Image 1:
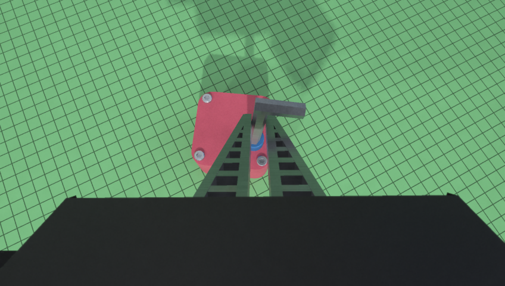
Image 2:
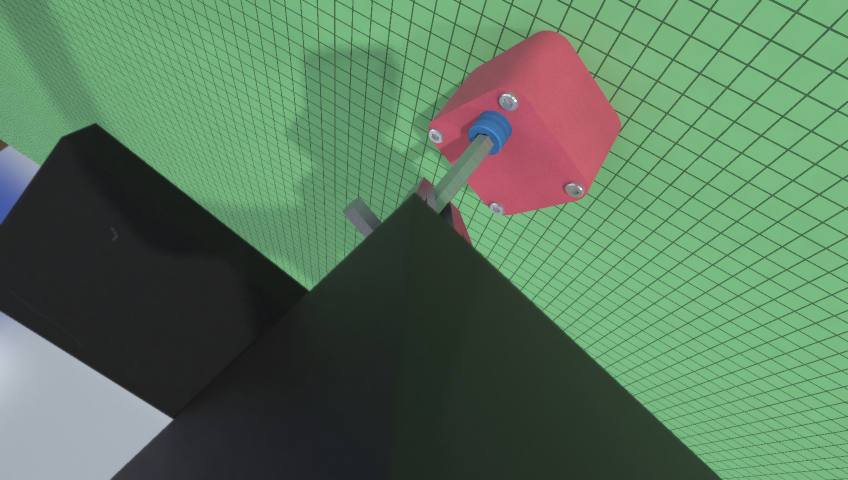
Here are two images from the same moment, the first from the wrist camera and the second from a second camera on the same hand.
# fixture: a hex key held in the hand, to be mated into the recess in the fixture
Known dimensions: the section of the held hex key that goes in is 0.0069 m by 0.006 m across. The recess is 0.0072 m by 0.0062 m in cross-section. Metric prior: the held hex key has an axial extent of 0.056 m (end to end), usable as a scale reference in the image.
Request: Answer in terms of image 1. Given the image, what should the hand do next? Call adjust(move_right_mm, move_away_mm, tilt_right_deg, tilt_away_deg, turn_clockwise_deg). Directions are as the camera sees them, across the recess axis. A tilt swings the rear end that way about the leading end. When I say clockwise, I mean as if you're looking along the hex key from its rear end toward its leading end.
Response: adjust(-0.1, 1.5, -3, 0, -1)
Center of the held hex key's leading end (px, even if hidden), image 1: [253, 139]
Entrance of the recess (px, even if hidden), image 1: [254, 137]
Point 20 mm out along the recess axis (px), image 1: [254, 126]
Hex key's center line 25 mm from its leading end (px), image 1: [257, 126]
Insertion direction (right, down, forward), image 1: [-0.02, 0.27, 0.96]
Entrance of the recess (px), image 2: [483, 141]
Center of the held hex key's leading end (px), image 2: [485, 141]
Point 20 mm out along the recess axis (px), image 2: [454, 182]
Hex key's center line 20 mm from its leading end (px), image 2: [454, 180]
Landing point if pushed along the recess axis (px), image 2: [486, 139]
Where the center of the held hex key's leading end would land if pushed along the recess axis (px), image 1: [253, 140]
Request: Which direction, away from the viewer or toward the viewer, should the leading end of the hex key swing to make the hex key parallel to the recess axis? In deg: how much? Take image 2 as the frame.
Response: 1° toward
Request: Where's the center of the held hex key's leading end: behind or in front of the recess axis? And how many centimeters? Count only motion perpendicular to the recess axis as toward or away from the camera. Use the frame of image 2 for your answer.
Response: 0.1 cm in front
